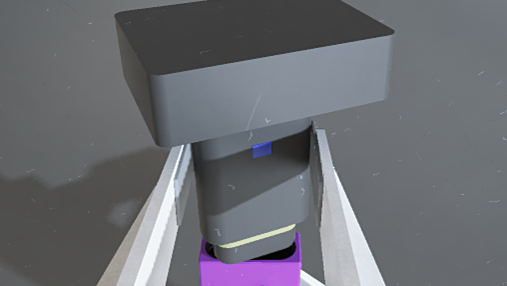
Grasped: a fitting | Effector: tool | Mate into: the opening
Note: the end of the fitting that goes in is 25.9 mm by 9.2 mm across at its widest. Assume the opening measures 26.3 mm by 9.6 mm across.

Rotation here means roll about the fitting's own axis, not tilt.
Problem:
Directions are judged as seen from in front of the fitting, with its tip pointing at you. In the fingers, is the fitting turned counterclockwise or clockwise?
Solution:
Clockwise
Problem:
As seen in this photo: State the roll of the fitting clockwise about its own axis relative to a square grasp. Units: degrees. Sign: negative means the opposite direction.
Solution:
-23.6
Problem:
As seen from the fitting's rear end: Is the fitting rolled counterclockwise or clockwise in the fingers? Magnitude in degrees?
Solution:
Counterclockwise, 23.6°
